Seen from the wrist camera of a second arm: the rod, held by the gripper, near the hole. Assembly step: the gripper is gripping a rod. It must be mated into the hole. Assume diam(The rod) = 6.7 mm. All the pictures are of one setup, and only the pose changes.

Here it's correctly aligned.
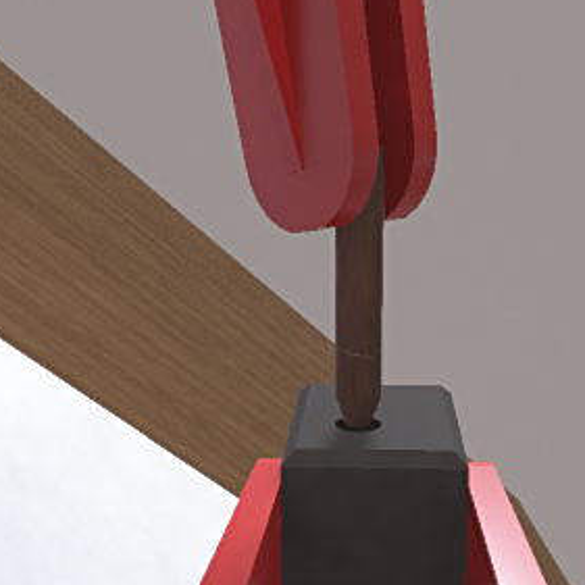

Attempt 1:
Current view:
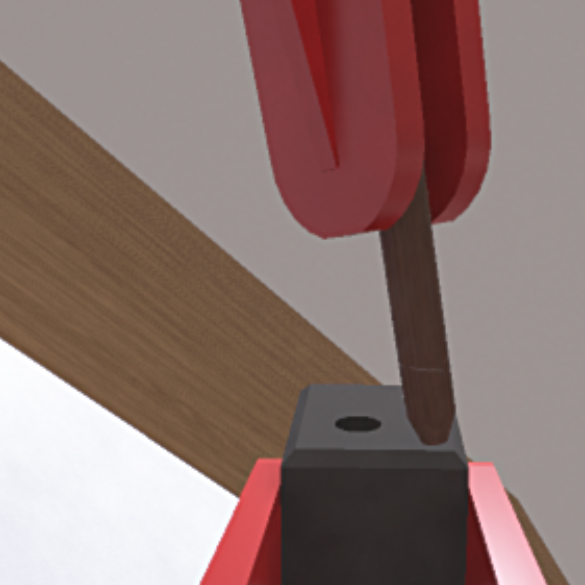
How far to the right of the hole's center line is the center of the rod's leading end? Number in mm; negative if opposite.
10.7
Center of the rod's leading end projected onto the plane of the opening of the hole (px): (434, 453)

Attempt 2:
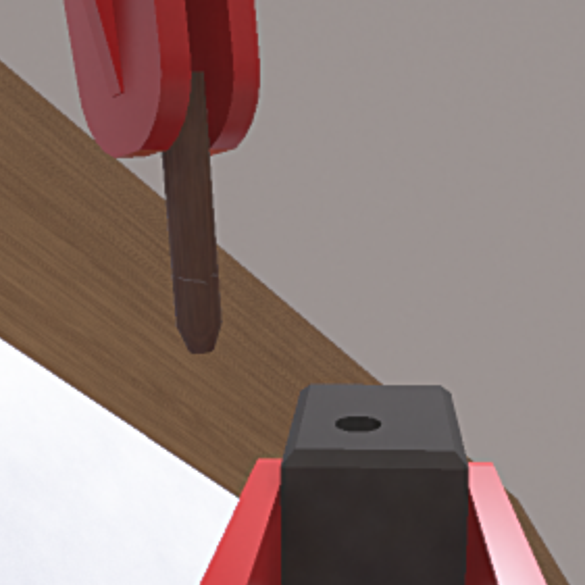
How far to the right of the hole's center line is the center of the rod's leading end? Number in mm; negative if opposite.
-22.7
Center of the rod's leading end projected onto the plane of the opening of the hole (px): (203, 414)

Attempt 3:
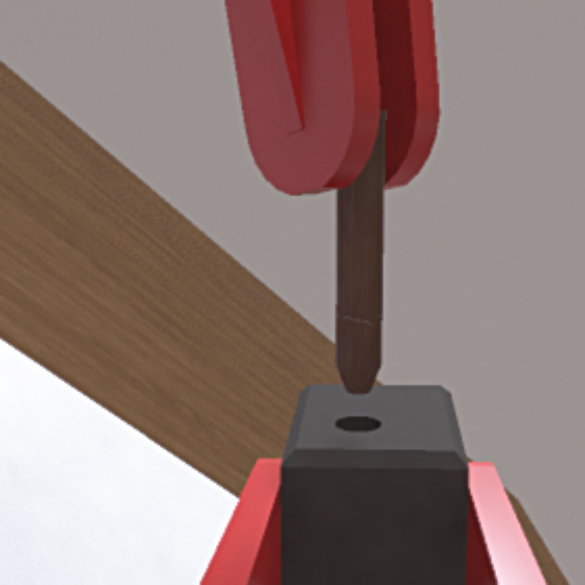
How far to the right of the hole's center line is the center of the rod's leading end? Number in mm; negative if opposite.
0.0
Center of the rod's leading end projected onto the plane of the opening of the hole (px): (358, 423)

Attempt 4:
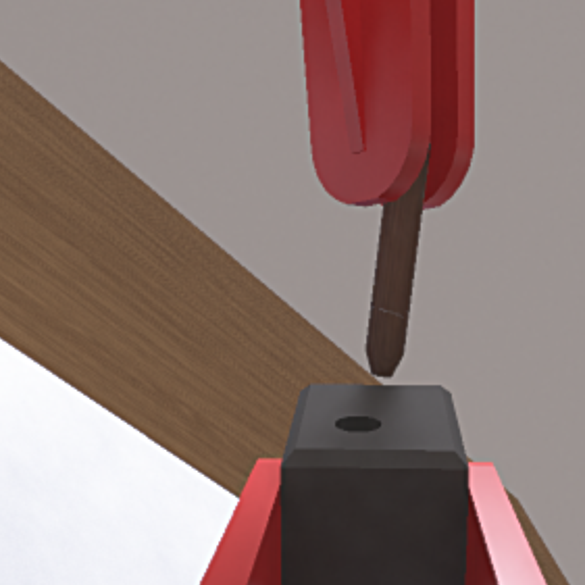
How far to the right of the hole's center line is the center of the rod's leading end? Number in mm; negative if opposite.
3.6
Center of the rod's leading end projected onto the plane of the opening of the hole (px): (381, 377)

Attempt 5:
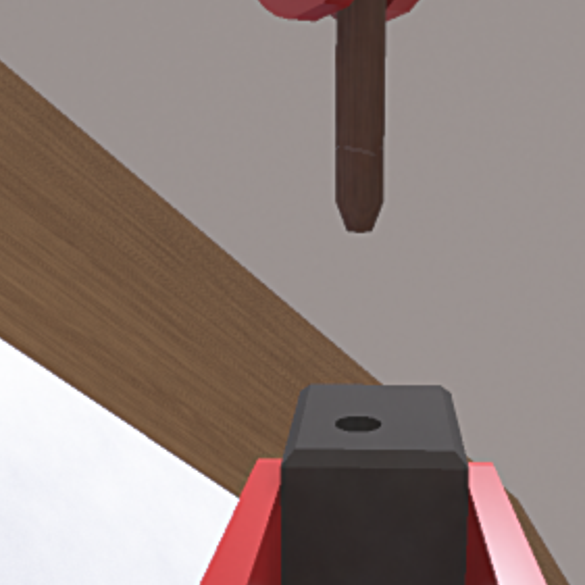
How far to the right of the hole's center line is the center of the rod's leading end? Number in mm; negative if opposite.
0.0
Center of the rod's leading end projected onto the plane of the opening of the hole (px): (358, 423)

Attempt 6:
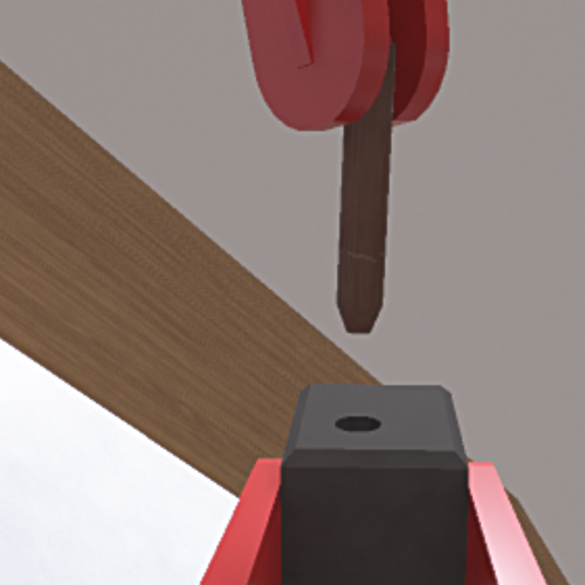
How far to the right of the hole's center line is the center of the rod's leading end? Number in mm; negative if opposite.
-0.1
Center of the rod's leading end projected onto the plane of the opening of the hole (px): (357, 424)

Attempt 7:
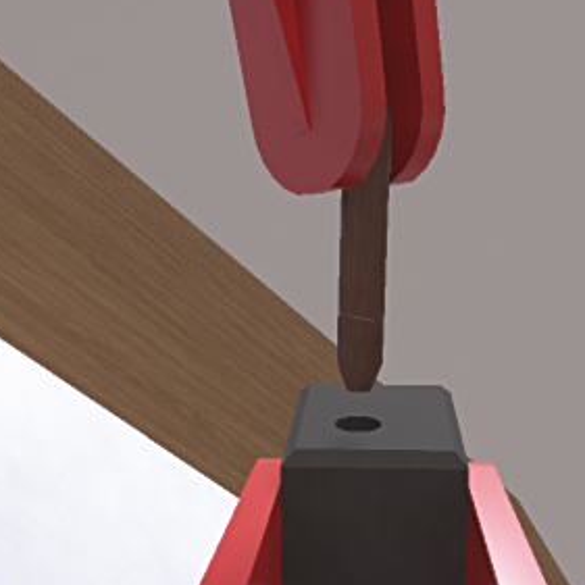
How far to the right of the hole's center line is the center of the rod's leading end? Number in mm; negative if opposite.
0.1
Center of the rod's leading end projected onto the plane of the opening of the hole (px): (358, 424)
